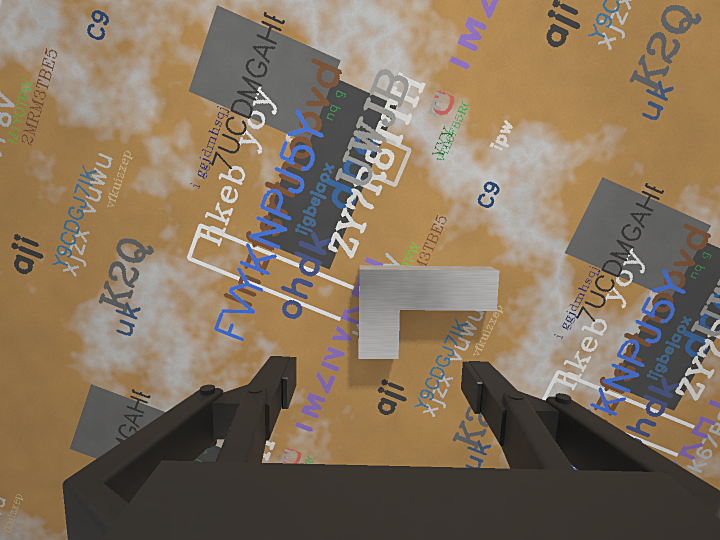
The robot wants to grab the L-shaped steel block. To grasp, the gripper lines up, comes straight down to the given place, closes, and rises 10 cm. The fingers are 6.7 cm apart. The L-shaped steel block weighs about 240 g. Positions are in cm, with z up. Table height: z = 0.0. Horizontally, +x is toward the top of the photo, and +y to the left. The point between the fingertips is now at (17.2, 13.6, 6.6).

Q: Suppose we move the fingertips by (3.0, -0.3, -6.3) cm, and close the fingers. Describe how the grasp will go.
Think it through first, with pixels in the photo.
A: Open fingertips: (319, 272) and (441, 275)
Their height above the table: 0.4 cm
Way in: a finger hits the L-shaped steel block at (447, 270).
Answer: A finger hits the L-shaped steel block on the way in.
